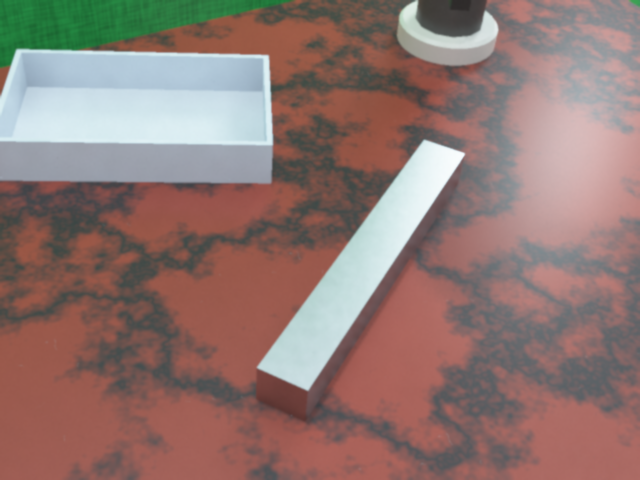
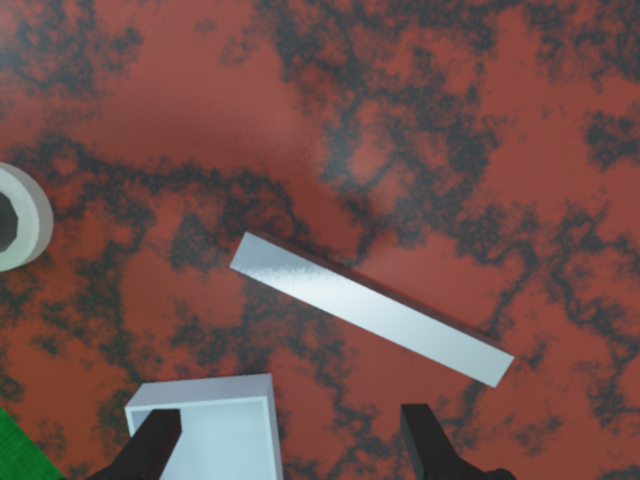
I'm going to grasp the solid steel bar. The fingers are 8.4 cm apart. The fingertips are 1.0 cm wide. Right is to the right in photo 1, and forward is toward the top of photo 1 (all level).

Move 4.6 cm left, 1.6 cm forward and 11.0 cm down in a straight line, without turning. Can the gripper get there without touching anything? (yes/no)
yes
